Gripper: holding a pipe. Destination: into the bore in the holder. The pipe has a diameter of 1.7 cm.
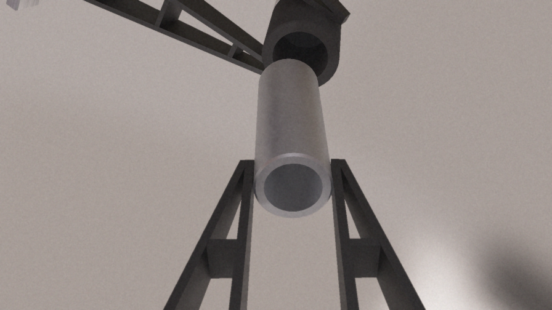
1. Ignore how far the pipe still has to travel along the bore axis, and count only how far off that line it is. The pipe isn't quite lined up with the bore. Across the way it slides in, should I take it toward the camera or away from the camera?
away
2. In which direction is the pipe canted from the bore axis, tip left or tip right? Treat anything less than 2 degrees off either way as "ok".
left
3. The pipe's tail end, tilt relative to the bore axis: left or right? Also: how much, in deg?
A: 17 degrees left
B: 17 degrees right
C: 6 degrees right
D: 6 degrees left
C
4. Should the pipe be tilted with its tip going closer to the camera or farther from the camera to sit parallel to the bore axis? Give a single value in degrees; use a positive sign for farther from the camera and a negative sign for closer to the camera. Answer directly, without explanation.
-6
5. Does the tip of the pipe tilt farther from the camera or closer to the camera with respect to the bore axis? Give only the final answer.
farther
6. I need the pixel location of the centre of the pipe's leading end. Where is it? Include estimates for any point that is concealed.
(288, 86)
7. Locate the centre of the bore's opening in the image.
(300, 57)
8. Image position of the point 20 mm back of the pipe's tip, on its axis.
(289, 120)
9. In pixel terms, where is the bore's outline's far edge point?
(295, 81)
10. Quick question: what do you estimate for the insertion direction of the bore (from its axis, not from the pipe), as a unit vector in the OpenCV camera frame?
[0.11, -0.60, 0.79]
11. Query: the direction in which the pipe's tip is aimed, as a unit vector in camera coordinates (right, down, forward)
[-0.01, -0.53, 0.85]
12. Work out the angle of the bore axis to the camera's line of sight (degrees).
28
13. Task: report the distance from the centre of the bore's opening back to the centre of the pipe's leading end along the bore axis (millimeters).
21.8
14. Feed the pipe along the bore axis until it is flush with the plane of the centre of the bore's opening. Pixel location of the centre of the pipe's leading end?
(294, 51)
